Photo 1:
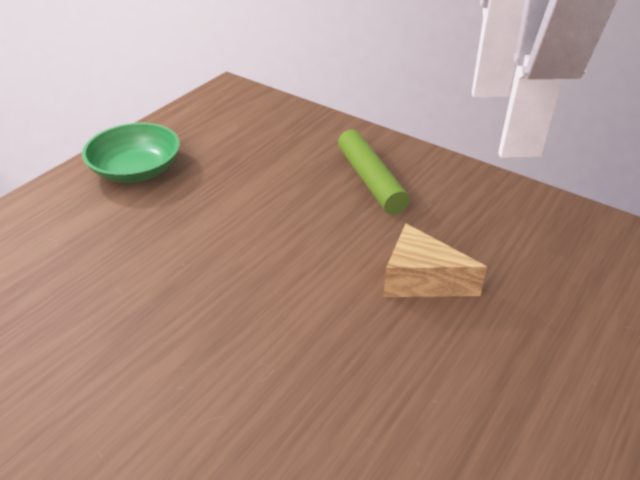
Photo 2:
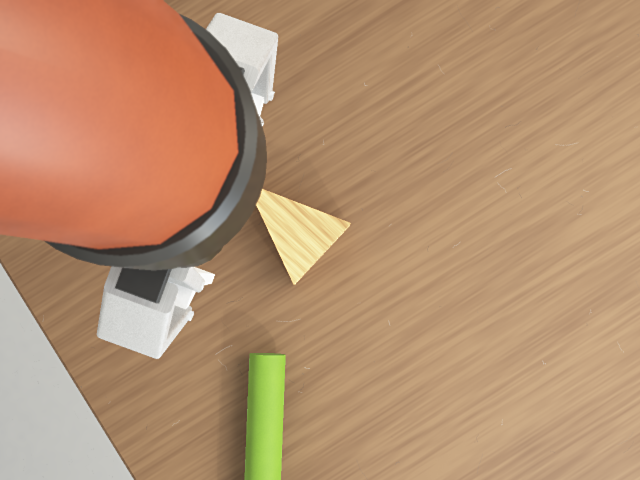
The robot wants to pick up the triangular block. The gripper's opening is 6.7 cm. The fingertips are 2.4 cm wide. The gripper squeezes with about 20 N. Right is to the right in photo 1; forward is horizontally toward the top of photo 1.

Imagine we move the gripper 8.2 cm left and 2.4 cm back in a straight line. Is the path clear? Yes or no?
Yes
